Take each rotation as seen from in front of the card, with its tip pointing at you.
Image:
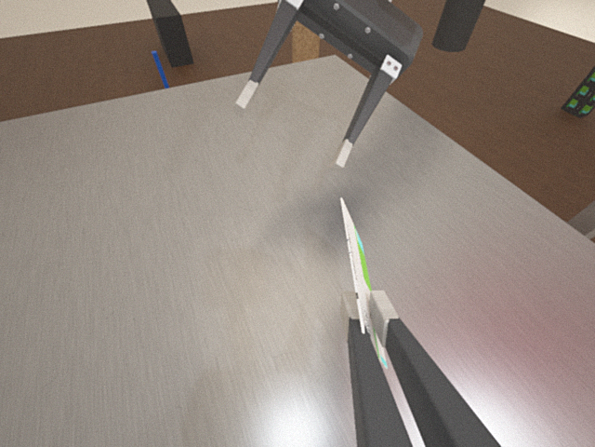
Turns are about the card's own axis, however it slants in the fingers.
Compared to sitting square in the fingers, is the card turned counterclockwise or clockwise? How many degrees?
24 deg clockwise
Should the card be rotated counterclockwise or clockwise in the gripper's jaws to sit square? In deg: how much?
24 deg counterclockwise
